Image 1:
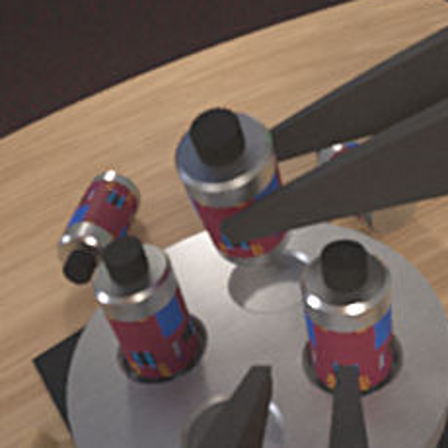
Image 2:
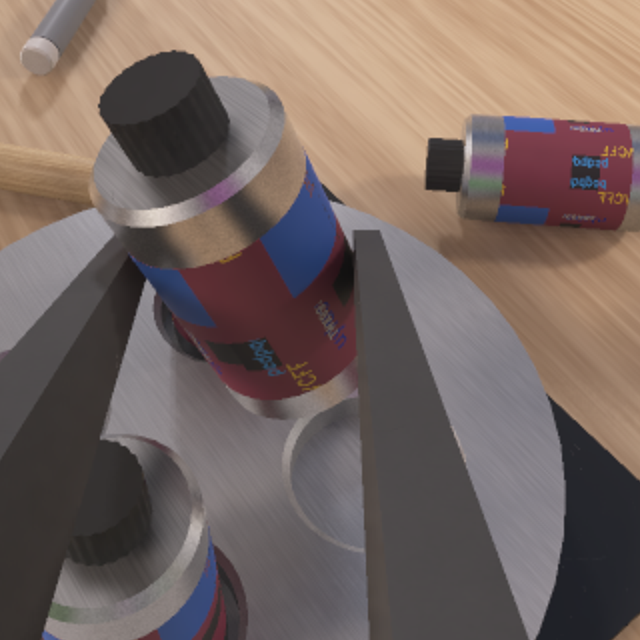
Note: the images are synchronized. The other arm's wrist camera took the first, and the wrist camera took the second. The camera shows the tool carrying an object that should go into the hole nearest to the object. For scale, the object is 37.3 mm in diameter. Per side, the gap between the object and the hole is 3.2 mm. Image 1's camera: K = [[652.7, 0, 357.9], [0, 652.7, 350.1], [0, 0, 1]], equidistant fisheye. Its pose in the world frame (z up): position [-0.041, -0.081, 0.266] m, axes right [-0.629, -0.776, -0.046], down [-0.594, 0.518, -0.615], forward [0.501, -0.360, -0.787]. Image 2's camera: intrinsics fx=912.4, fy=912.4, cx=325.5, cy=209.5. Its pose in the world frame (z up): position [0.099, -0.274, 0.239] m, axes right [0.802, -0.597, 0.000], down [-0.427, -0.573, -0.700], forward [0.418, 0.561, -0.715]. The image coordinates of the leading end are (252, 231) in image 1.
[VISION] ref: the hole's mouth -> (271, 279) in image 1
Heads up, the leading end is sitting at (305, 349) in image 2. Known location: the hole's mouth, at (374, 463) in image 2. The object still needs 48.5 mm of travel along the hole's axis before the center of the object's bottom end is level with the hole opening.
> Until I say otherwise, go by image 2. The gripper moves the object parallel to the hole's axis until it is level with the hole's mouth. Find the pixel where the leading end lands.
(308, 460)
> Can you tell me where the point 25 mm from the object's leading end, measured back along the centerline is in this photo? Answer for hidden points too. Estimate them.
(264, 279)
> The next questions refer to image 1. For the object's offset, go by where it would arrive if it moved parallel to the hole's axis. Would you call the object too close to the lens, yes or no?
Yes
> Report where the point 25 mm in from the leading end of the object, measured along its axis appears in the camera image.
(241, 202)
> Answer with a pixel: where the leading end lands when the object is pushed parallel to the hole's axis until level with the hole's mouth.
(268, 303)
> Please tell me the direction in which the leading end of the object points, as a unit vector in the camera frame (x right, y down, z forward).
[0.04, 0.33, 0.94]
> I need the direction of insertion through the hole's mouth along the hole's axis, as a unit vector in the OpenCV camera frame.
[0.05, 0.62, 0.79]
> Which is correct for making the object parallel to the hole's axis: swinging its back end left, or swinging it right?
Right
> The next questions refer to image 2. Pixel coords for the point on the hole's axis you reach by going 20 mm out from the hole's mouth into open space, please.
(377, 422)
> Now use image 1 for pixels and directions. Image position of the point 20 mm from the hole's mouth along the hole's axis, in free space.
(266, 251)
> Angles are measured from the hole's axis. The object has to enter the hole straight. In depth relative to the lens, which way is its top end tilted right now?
Toward the lens
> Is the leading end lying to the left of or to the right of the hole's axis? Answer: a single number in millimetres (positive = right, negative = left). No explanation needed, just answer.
-4.4
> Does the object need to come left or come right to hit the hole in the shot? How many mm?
Right, 4.4 mm
